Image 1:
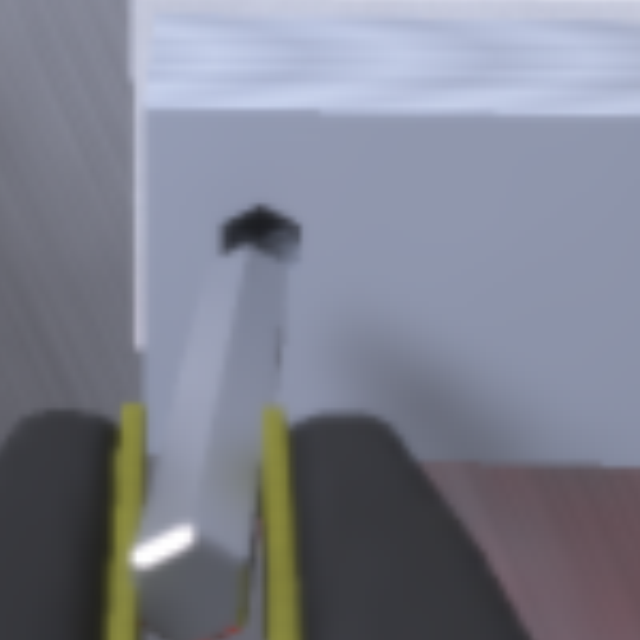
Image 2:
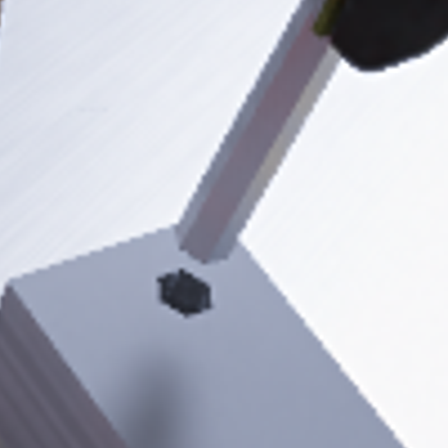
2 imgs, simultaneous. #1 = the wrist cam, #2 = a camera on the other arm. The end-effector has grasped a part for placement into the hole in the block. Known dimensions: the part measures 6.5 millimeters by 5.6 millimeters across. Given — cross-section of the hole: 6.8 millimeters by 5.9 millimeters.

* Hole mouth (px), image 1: (260, 245)
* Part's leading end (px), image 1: (248, 287)
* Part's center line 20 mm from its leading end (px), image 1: (229, 383)
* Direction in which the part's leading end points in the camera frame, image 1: [0.11, -0.09, 0.99]
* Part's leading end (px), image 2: (199, 246)
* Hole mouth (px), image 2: (184, 292)
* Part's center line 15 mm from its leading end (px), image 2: (259, 138)
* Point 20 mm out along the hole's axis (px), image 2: (244, 167)
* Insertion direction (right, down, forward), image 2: [-0.39, 0.65, 0.65]
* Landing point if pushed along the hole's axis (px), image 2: (180, 286)
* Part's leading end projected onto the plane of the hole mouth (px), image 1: (248, 244)
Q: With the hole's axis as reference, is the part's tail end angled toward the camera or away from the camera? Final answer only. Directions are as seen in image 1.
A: Toward
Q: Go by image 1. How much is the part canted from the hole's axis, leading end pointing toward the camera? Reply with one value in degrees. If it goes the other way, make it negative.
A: -11
